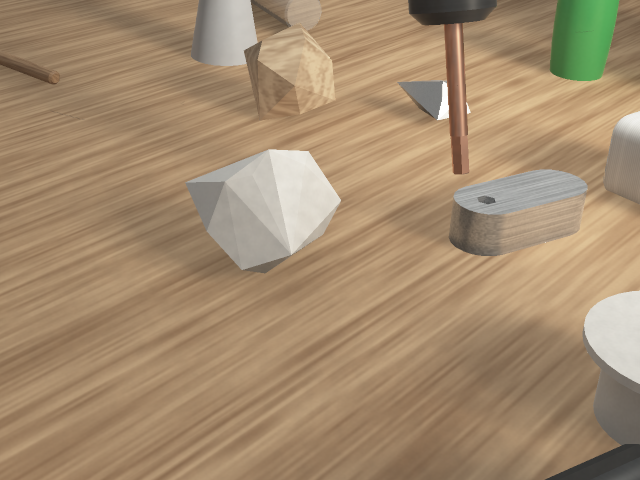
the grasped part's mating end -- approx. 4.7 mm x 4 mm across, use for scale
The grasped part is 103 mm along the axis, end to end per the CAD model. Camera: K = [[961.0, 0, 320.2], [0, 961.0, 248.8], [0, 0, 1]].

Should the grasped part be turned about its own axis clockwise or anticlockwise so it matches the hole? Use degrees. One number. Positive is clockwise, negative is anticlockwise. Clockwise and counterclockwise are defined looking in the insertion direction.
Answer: 0

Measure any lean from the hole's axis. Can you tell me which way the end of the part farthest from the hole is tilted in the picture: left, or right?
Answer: Left

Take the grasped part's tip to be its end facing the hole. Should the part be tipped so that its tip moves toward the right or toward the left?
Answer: Its tip should move toward the left.

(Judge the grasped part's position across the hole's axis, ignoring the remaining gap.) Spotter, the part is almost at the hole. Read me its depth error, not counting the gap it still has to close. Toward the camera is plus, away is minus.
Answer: +3 mm

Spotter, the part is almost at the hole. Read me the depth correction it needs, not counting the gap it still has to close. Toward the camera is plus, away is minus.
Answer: -3 mm

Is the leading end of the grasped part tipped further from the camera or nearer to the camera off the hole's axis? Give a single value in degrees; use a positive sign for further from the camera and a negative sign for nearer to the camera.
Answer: -12

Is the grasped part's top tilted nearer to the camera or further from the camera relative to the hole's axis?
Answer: further

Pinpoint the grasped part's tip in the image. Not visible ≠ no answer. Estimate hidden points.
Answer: (460, 173)

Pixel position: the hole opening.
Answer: (486, 199)

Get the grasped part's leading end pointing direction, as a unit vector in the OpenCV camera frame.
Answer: [0.09, 0.96, 0.27]

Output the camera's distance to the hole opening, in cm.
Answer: 25.8 cm

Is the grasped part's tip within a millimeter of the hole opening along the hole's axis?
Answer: no

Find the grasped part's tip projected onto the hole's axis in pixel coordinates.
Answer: (490, 172)

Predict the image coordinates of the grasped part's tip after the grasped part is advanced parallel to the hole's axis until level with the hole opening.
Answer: (457, 201)

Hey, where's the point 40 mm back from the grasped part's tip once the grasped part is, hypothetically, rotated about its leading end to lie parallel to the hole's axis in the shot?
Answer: (479, 20)
